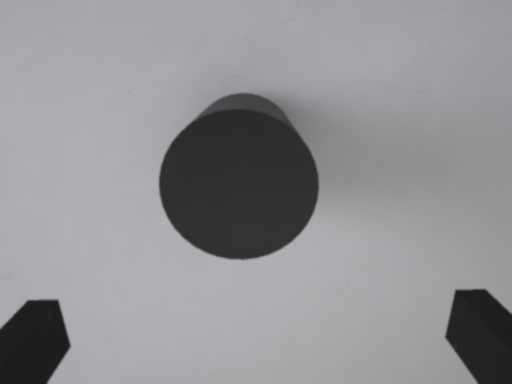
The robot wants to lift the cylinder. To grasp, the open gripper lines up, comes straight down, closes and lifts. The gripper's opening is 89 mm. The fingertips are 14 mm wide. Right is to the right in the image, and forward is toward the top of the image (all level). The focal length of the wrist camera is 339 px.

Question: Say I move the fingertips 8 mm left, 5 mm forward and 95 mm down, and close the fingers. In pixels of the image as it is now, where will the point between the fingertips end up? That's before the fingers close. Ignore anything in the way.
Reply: [239, 175]

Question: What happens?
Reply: It's held firmly, and lifts cleanly.
